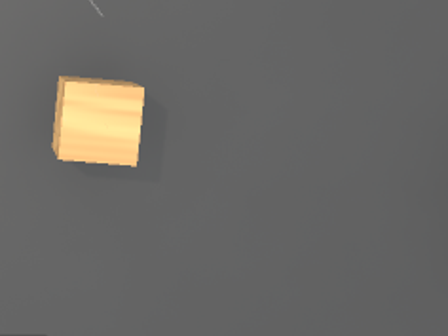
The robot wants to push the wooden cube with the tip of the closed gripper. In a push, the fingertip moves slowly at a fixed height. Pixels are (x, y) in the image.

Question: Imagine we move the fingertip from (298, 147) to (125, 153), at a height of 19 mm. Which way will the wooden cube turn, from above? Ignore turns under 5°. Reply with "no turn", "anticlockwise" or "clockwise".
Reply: clockwise
